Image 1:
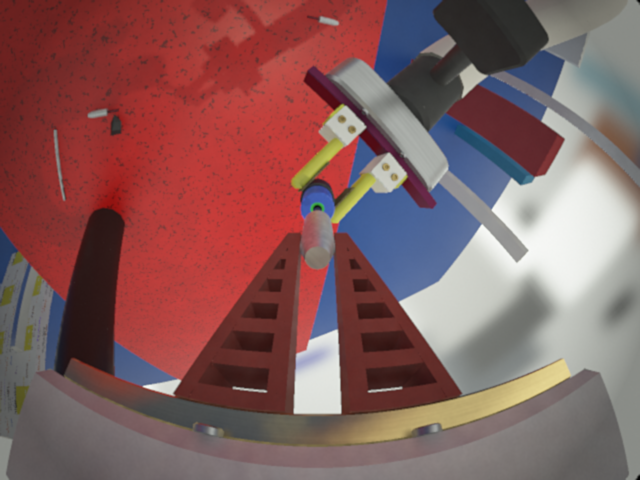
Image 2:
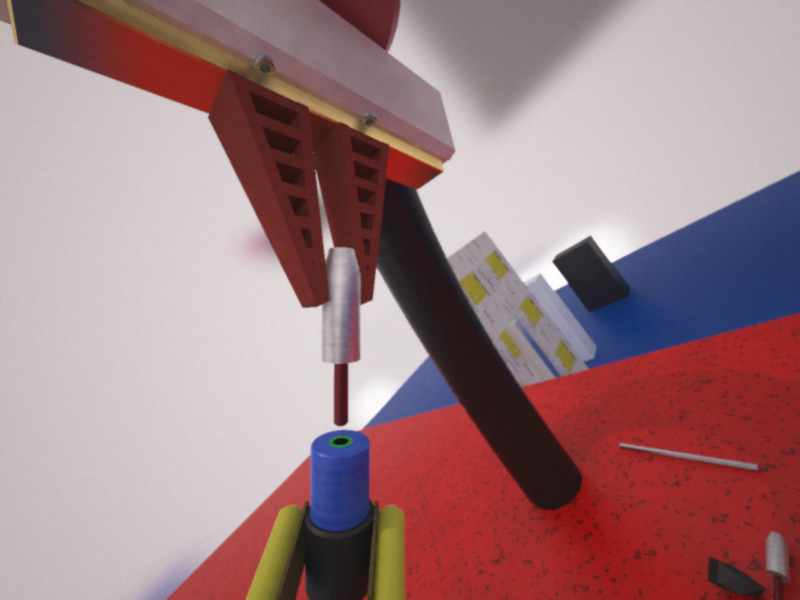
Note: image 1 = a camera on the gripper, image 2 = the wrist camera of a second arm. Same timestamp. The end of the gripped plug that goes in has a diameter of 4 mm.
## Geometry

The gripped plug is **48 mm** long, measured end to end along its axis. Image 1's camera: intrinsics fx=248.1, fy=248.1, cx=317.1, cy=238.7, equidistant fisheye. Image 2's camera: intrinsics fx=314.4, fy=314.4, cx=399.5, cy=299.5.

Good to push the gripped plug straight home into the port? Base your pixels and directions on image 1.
Yes. It's lined up and straight, so slide it straight in.
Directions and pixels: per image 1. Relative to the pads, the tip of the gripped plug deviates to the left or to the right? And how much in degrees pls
0°
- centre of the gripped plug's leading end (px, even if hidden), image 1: (317, 211)
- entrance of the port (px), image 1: (317, 209)
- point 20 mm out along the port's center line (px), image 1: (317, 221)
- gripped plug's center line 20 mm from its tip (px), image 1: (317, 225)
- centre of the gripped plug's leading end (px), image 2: (340, 424)
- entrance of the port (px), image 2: (340, 441)
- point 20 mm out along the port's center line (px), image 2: (340, 369)
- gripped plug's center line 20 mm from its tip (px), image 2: (341, 352)
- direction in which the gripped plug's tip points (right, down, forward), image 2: [-0.01, 1.00, 0.02]
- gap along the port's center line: 4.9 mm
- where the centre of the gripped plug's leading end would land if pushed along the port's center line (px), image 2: (340, 441)
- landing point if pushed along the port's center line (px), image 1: (317, 208)
